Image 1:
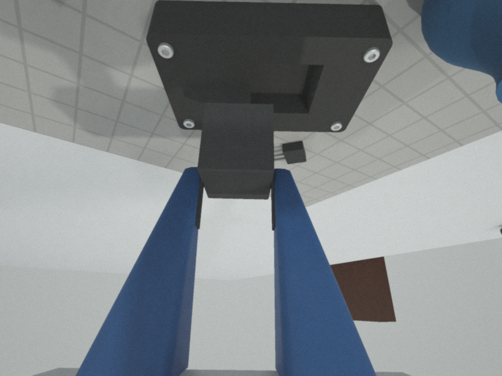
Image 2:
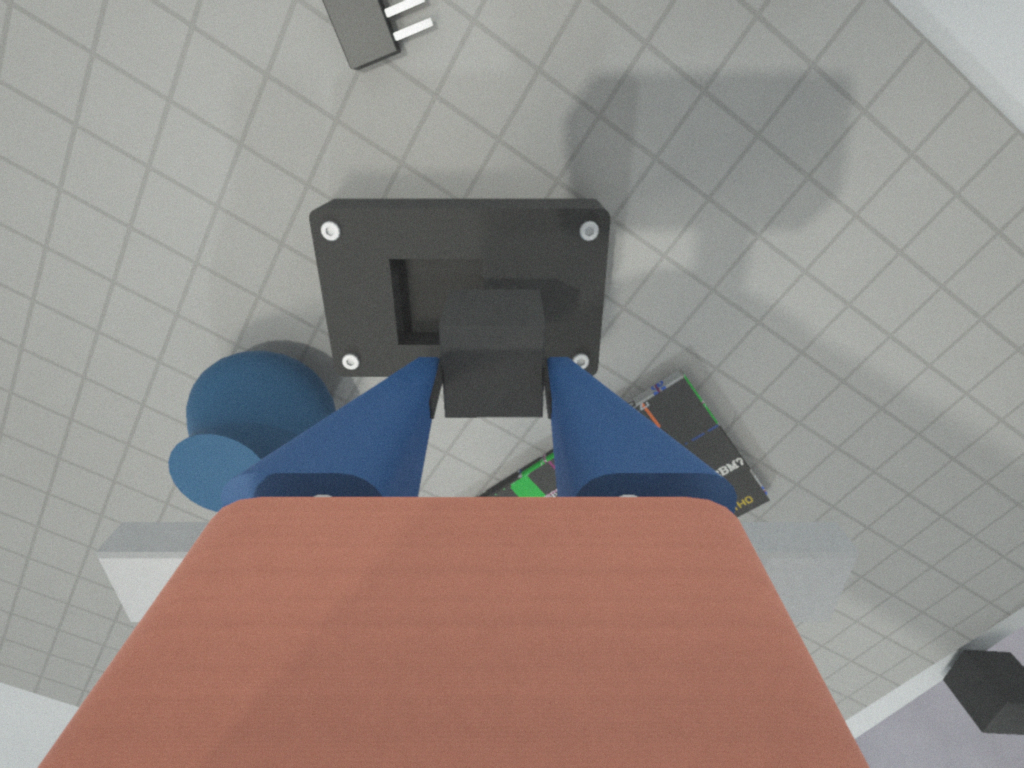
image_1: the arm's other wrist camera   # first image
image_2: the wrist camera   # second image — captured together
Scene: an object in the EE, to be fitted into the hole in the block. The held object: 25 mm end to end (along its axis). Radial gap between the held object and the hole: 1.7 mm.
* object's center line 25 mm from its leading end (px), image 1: [237, 186]
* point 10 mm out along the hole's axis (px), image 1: [284, 111]
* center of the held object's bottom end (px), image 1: [240, 123]

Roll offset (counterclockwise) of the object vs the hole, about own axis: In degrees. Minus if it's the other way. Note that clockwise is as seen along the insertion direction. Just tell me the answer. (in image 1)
0
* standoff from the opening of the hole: 16.9 mm

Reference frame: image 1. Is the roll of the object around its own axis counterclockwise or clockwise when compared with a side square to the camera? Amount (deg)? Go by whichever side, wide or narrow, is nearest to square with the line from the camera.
counterclockwise, 3°
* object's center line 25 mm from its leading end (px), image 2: [493, 374]
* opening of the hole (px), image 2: [438, 303]
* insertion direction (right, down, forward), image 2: [0.00, -0.46, 0.89]

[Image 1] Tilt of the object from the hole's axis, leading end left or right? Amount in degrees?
0°
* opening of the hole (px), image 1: [283, 91]
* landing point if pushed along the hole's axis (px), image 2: [497, 308]

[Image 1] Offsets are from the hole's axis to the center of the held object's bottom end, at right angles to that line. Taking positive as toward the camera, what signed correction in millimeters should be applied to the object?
-2.2 mm

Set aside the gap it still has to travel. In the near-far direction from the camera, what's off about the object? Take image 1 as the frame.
It's too near the camera.
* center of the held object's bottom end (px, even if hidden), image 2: [495, 330]
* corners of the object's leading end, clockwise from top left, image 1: [207, 102], [271, 104], [267, 140], [214, 139]
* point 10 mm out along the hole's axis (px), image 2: [434, 316]
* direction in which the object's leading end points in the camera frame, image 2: [-0.01, -0.46, 0.89]
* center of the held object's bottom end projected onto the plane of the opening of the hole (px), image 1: [241, 88]
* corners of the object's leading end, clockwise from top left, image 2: [452, 291], [537, 290], [535, 367], [456, 367]

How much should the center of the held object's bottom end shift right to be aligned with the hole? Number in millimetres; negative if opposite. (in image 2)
-16.1

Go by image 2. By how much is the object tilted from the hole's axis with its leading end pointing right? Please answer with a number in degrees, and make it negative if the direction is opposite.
0
